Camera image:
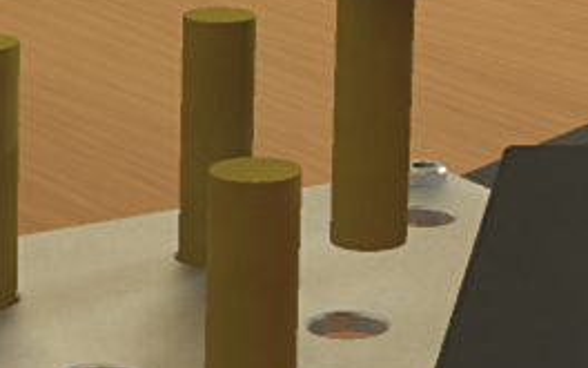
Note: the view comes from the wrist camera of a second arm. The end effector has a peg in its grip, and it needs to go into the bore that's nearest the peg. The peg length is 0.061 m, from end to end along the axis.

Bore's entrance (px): (347, 324)
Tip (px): (368, 240)
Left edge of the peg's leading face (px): (329, 239)
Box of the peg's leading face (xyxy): [329, 228, 406, 251]
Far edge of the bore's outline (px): (348, 311)
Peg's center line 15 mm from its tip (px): (372, 116)
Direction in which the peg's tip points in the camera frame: [-0.06, 0.99, 0.14]
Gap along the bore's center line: 10.1 mm
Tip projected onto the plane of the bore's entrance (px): (365, 322)
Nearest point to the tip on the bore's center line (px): (350, 242)
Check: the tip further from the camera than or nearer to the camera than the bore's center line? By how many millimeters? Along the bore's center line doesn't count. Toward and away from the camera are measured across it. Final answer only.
Further, 1.0 mm
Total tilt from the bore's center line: 0°
